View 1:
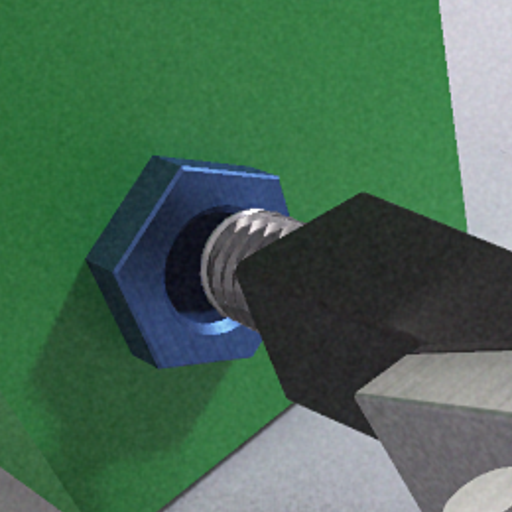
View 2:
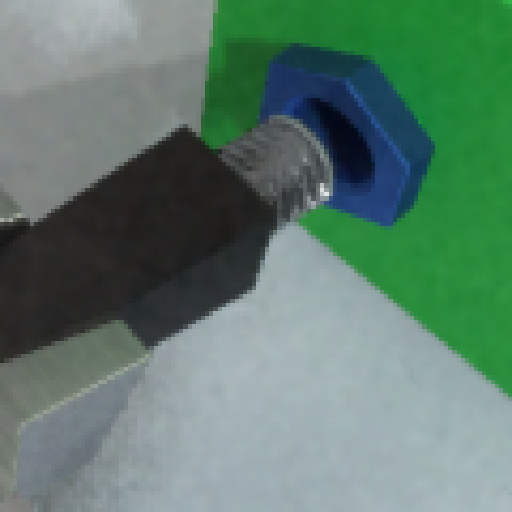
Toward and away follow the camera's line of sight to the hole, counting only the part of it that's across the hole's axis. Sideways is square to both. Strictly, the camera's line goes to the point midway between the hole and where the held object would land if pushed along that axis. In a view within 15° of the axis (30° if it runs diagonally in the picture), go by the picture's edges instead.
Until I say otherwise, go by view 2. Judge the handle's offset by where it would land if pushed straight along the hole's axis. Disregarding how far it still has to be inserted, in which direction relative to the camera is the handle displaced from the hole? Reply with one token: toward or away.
toward

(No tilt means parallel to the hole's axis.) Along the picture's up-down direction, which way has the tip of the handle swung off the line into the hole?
Downward

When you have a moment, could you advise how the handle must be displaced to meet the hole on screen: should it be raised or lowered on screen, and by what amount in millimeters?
Lowered, 1.3 mm

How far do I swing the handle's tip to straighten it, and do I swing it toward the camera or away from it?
3°, toward the camera
